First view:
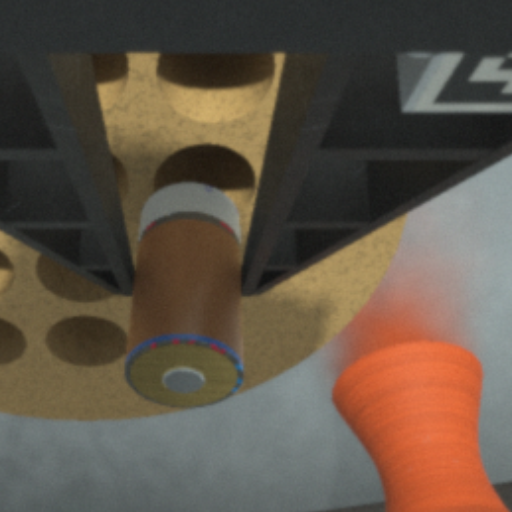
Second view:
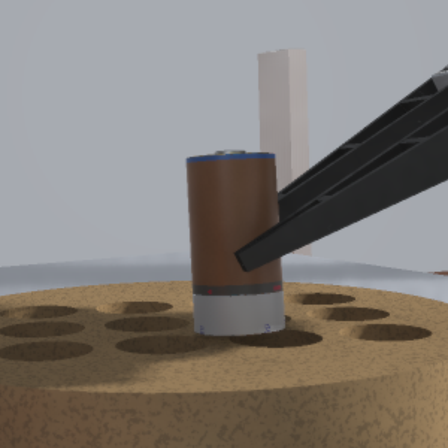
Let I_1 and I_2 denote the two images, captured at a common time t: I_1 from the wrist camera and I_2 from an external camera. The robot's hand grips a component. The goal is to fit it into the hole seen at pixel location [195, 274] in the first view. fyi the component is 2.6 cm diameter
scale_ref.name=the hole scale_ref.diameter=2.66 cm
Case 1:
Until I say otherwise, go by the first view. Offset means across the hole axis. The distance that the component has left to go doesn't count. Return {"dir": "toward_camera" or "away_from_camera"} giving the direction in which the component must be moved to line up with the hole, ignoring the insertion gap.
{"dir": "away_from_camera"}

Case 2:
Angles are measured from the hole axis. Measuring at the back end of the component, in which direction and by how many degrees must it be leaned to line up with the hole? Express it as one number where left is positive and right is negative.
-4°

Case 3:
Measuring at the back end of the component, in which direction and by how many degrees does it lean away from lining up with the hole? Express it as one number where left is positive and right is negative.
+4°

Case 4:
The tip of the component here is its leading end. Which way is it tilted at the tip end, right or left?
right
